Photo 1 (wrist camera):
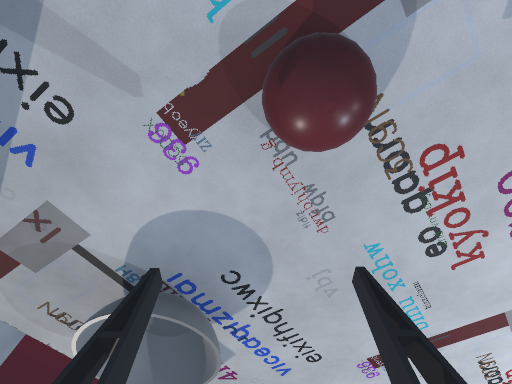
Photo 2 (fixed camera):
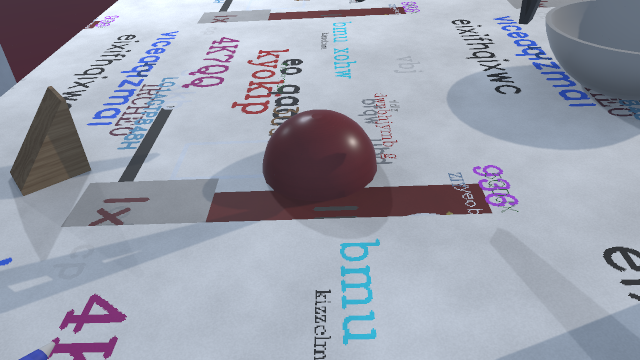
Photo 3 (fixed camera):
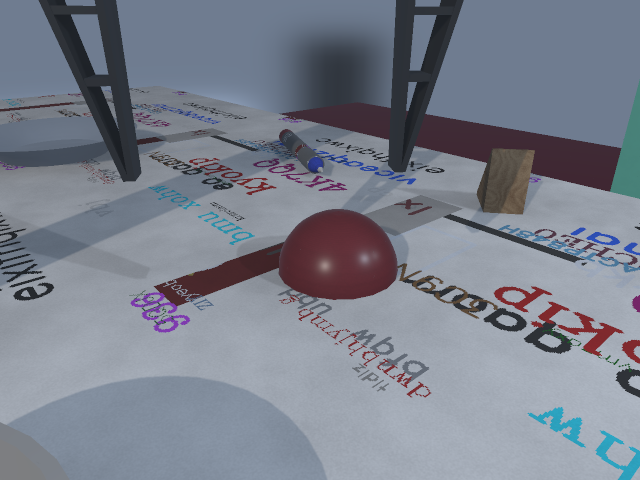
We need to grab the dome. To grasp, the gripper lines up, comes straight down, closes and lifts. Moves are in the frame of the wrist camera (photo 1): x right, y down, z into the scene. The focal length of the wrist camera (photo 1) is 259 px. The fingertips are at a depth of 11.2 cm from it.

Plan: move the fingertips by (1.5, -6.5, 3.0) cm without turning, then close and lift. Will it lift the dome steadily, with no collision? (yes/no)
no
